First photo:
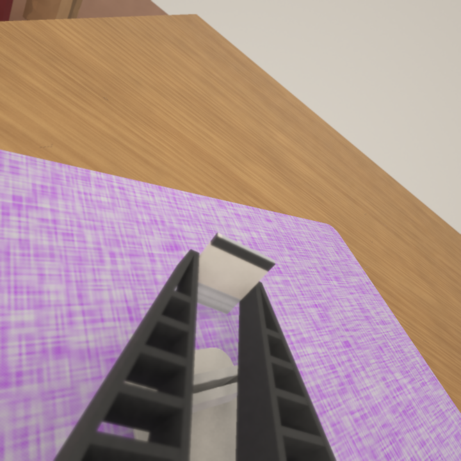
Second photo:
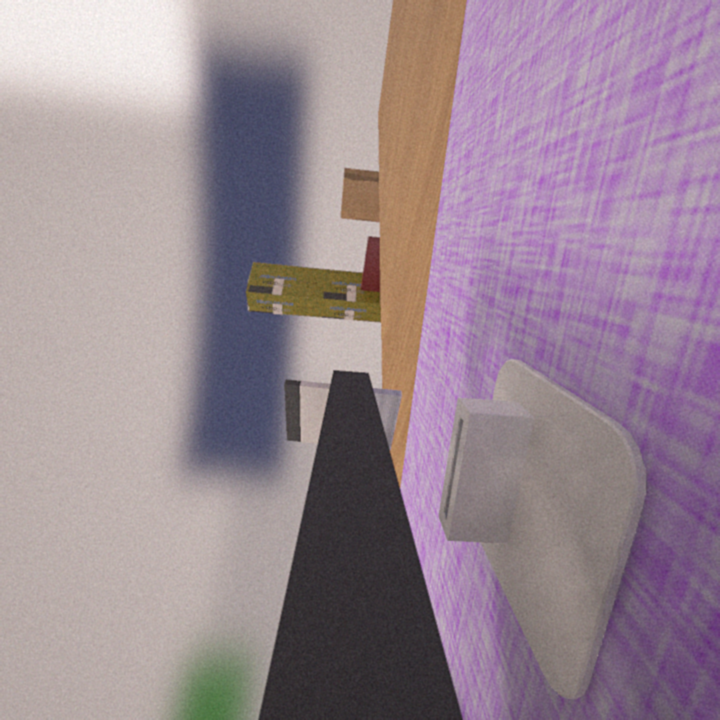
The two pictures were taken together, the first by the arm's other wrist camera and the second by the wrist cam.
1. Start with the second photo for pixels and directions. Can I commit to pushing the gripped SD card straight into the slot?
Not yet. Swing the gripped SD card's tail end 3° towards the camera, pivoting on its leading end. Roll it 26° counterclockwise, as seen from its tail end. Move the gripped SD card 10.7 mm down in the image and 26.2 mm towards the camera. Then guide it straight in.
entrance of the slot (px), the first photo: [215, 383]
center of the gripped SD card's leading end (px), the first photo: [200, 302]
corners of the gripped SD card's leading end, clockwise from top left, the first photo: [173, 289], [226, 310], [226, 314], [172, 293]
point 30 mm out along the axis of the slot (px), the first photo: [267, 347]
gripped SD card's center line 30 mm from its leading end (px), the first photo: [244, 252]
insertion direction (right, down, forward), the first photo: [-0.57, 0.62, 0.54]
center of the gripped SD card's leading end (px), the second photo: [395, 422]
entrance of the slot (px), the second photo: [452, 469]
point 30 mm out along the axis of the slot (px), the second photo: [320, 461]
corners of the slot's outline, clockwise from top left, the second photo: [459, 416], [462, 421], [446, 519], [443, 512]
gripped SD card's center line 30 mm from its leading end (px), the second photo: [292, 412]
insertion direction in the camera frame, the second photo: [0.99, 0.08, 0.07]
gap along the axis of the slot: 9.2 mm
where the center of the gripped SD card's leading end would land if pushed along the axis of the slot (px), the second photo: [426, 424]
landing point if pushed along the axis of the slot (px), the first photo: [189, 314]
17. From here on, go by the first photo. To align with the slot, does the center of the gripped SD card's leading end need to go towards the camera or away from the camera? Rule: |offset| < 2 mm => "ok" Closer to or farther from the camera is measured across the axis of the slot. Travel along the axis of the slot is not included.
towards
